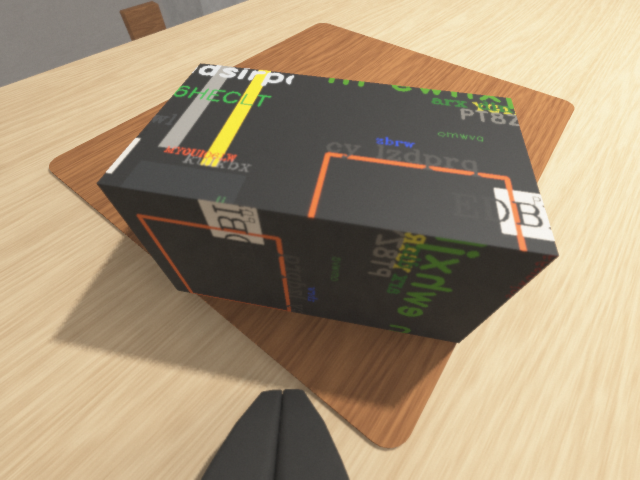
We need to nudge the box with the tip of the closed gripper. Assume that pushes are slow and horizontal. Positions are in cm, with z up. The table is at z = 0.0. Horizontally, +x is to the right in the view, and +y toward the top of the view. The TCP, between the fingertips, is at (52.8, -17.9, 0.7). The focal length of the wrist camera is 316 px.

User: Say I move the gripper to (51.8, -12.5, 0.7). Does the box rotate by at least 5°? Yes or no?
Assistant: Yes

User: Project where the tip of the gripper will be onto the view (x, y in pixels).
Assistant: (266, 265)

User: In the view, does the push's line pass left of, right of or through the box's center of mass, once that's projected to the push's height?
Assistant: Left of it

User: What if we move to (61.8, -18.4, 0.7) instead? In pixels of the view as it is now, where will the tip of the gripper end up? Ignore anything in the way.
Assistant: (544, 415)

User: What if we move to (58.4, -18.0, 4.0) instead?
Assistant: (484, 380)
